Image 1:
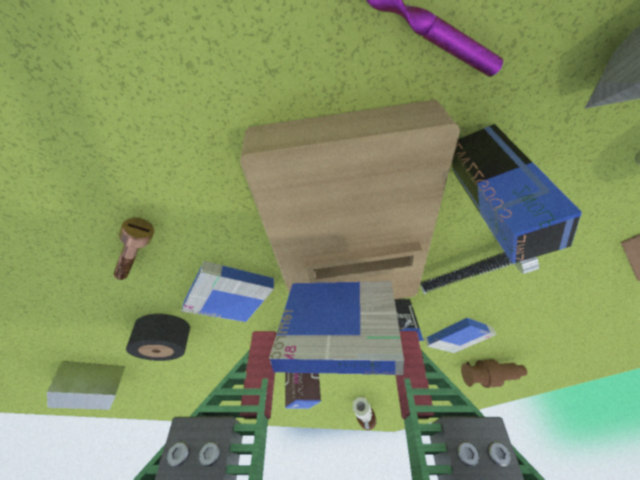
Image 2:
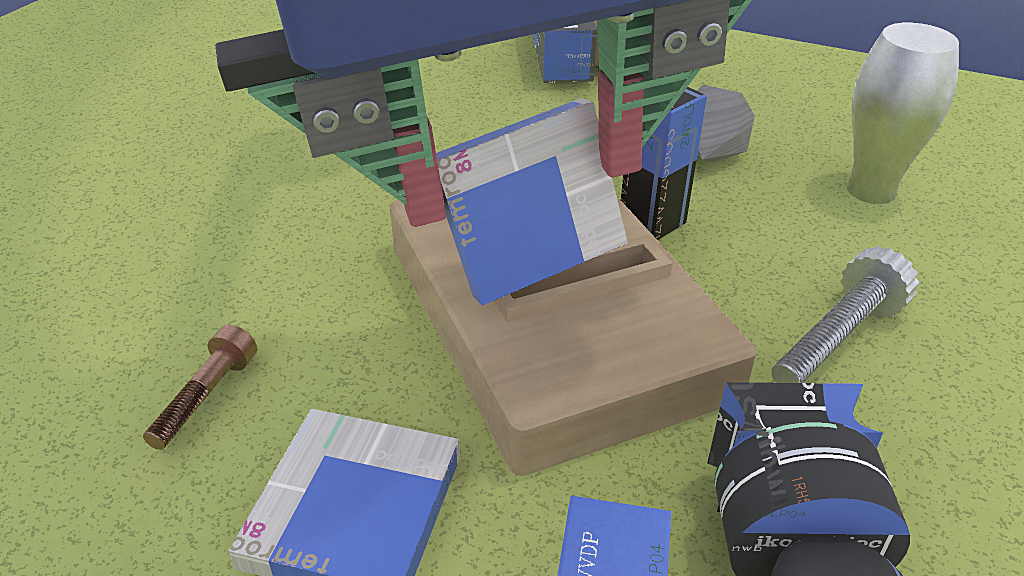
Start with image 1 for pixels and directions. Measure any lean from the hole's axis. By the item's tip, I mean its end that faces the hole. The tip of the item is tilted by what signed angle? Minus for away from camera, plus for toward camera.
-21°
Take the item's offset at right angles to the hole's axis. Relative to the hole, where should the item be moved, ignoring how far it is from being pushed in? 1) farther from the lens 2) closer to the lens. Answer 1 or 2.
2
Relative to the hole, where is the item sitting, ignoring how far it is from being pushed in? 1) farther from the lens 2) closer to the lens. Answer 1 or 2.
1
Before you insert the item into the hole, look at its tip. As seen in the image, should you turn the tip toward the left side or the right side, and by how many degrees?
The left side, 7 degrees
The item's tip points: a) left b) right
b
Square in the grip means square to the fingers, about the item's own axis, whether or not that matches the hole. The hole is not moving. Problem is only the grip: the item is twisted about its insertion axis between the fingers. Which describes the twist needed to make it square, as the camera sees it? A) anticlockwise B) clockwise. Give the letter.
B
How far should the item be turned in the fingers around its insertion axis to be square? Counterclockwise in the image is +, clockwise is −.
-6°
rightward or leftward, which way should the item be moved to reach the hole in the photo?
rightward
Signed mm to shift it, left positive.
-10.8 mm
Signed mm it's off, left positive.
10.8 mm
